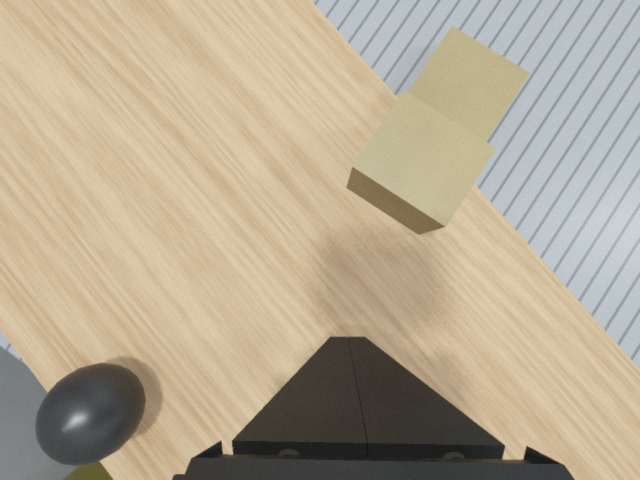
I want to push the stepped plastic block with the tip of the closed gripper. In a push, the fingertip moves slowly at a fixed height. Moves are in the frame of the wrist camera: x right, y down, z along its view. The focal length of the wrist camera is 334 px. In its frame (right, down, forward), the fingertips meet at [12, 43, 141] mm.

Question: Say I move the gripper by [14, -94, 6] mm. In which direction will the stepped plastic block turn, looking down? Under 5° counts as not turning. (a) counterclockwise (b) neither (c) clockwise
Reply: c
